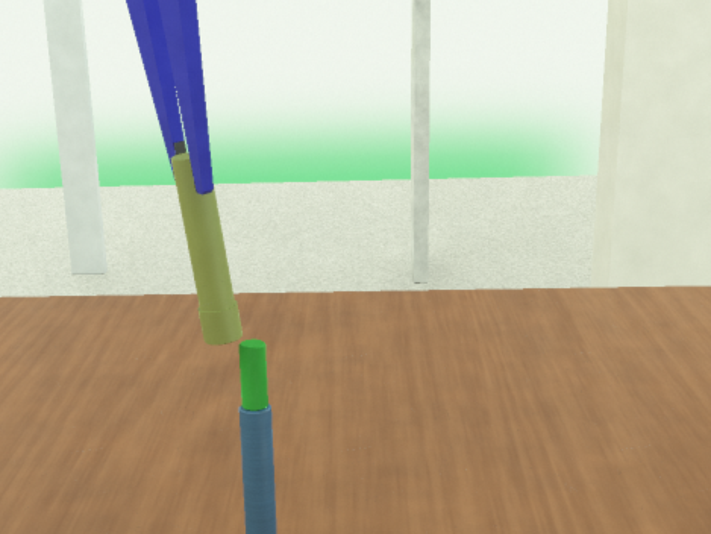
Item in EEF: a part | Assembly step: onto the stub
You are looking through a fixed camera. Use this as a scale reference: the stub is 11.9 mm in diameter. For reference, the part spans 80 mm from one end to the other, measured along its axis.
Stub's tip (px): (252, 343)
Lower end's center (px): (223, 337)
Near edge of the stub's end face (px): (252, 347)
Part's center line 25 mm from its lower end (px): (213, 283)
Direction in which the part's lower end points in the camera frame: [0.15, 0.92, 0.37]
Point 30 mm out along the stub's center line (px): (248, 277)
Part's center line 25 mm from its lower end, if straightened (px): (220, 282)
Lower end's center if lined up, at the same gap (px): (251, 332)
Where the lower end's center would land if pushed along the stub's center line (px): (224, 348)
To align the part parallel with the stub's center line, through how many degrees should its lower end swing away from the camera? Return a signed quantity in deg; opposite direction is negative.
-1.6
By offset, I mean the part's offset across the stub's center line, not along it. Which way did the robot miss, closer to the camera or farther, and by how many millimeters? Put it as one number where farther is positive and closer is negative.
-6 mm
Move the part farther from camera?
Yes
